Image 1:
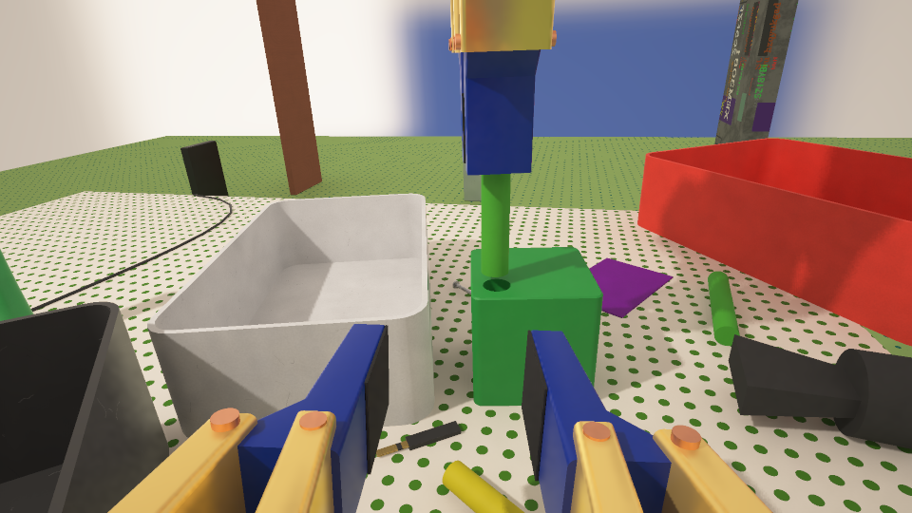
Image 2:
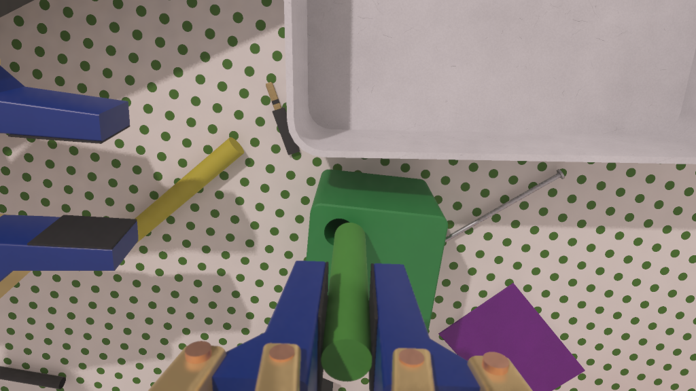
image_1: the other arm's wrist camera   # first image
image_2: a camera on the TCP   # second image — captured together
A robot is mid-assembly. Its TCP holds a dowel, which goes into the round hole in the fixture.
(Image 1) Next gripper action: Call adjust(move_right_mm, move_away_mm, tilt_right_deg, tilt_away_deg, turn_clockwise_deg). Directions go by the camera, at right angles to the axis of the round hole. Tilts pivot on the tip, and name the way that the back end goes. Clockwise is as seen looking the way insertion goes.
adjust(0.8, -4.1, -1, 0, 0)
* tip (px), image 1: (494, 271)
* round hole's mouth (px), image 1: (496, 285)
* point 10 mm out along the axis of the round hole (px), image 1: (496, 263)
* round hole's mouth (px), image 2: (339, 232)
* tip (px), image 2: (349, 236)
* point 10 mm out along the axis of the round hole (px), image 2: (338, 242)
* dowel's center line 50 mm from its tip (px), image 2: (348, 309)
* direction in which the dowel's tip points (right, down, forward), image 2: [0.01, -0.31, 0.95]
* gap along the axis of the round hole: 4.5 mm
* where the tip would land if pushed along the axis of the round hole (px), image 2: (350, 232)
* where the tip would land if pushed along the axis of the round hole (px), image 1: (494, 280)
